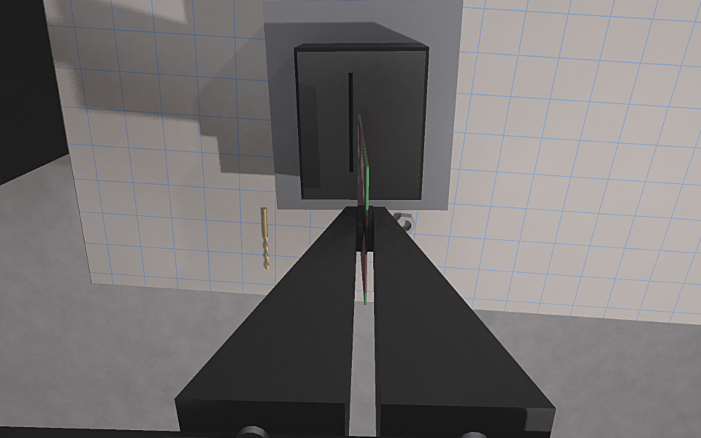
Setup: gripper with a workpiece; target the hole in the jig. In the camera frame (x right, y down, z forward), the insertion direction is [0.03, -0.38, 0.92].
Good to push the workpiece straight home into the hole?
No. Swing the workpiece's back end 3° left, pivoting on its tip. Shift the workpiece 4.8 mm left and 13.9 mm toward the top of the picture. Then guide it straight in.
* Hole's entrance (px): (350, 124)
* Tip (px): (358, 163)
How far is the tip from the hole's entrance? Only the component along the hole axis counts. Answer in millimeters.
Unclear when looking along the axis: about 13 to 41 mm. A side view would settle it.
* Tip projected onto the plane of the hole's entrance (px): (359, 149)
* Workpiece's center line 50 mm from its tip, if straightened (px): (356, 197)
